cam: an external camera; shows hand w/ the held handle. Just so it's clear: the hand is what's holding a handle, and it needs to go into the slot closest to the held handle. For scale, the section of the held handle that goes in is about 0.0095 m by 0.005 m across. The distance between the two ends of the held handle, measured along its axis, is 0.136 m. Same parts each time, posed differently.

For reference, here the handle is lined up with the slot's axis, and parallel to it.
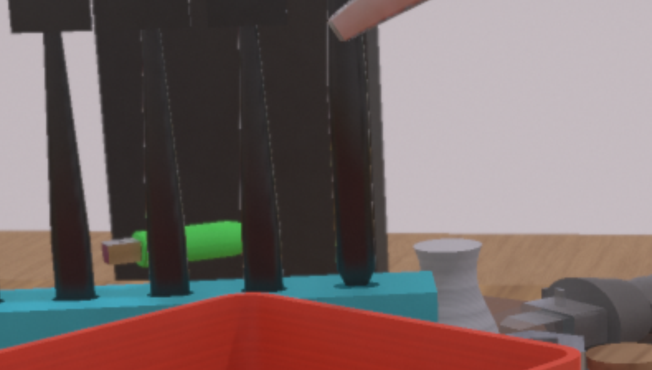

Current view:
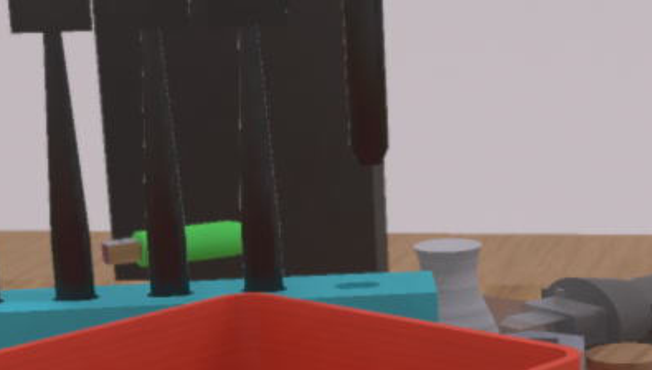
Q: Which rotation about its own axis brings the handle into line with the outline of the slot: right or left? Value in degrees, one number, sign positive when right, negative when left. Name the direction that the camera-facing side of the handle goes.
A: 0

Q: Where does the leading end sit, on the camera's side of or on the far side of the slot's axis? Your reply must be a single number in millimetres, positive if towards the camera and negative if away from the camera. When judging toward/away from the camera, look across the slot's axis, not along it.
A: 0

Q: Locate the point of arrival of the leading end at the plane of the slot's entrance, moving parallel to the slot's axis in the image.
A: (375, 284)

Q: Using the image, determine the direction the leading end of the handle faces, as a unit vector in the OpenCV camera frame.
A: [0.02, 0.96, 0.26]

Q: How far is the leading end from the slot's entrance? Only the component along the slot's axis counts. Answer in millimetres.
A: 30 mm

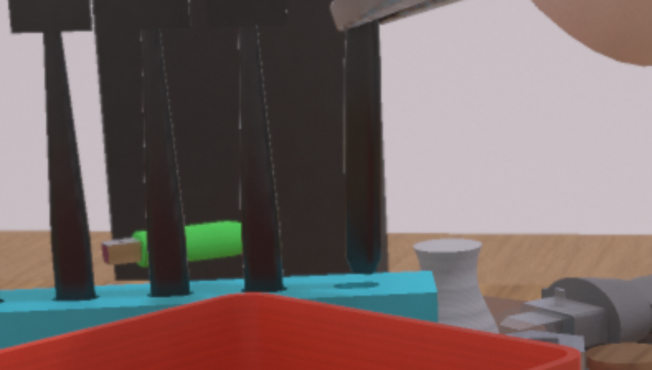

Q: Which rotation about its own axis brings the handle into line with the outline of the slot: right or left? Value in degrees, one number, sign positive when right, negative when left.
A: +32

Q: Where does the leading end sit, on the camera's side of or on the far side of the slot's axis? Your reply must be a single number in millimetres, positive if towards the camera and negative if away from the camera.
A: 0

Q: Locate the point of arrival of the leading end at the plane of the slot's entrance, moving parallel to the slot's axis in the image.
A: (363, 285)

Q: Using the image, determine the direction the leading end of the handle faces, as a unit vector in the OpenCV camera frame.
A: [-0.02, 0.96, 0.28]

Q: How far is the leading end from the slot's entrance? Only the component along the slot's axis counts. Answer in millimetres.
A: 3 mm

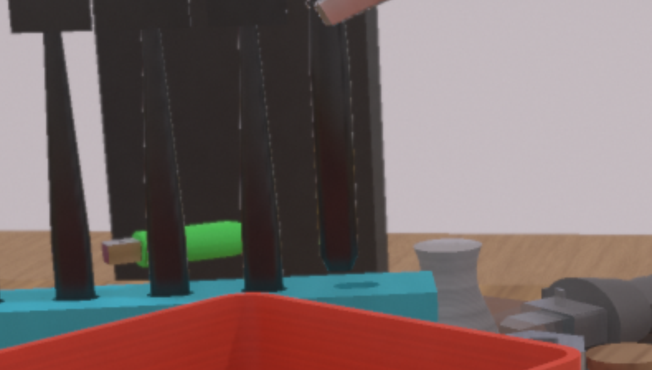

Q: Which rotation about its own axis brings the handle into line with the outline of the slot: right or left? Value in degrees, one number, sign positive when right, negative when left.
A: -1

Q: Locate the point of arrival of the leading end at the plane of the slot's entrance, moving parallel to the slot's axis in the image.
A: (340, 285)

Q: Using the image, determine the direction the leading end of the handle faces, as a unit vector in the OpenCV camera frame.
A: [0.02, 0.96, 0.26]

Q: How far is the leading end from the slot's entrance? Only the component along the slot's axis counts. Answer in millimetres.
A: 4 mm

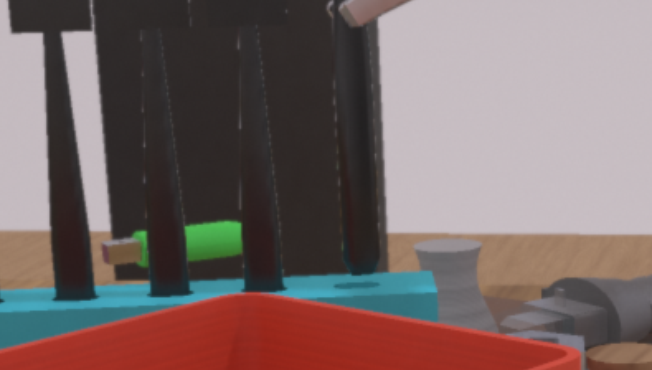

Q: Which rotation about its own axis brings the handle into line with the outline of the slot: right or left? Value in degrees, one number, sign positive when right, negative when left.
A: -16

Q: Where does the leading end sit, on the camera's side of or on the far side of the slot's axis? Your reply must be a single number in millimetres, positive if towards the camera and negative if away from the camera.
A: 0

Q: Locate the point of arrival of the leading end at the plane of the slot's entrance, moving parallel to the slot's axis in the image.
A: (363, 284)

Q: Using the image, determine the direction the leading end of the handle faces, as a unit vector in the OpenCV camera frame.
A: [0.03, 0.98, 0.19]

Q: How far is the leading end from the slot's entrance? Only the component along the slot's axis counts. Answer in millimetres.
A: 3 mm

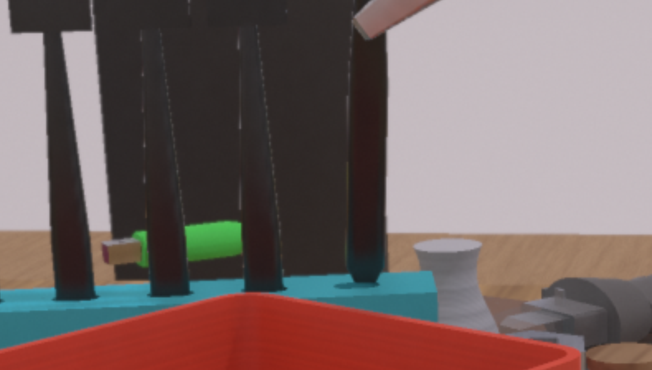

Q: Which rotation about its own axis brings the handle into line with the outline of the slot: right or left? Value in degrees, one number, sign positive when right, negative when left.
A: 0

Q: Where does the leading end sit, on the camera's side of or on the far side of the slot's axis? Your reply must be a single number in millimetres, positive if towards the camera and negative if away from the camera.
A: 0

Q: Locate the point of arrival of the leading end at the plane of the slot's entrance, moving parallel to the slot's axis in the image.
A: (365, 284)

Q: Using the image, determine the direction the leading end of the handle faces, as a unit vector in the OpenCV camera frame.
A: [-0.05, 0.92, 0.38]

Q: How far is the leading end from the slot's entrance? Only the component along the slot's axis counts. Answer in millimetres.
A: 1 mm

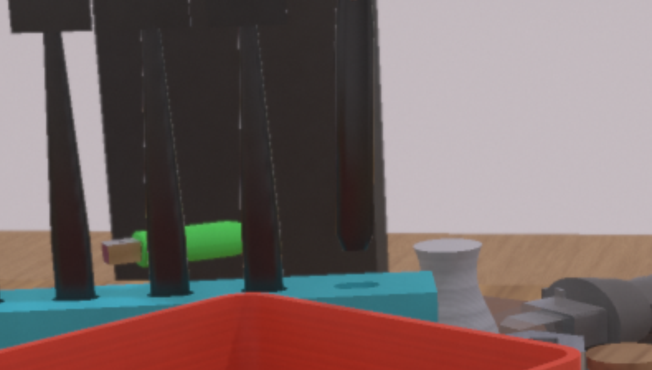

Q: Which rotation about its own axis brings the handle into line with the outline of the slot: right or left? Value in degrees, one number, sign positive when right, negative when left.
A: -11

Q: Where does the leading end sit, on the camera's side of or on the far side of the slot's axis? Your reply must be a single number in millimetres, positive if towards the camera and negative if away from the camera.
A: +4

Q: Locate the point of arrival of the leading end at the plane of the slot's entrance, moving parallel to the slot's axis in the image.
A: (356, 288)

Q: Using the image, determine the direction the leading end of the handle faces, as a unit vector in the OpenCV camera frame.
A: [-0.02, 0.98, 0.21]

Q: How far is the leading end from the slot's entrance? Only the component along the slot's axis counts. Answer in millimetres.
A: 10 mm

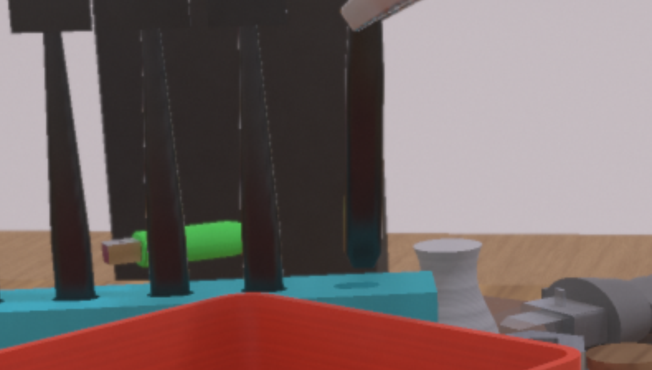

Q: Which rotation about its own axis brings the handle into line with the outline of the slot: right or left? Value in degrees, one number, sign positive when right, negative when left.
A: +1

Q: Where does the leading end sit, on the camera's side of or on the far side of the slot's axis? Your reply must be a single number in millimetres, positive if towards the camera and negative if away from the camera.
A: -12

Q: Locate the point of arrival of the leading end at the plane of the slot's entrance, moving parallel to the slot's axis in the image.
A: (363, 274)

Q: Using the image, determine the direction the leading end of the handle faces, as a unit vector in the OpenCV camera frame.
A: [-0.04, 0.94, 0.34]

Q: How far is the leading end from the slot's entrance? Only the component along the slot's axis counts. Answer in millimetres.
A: 2 mm
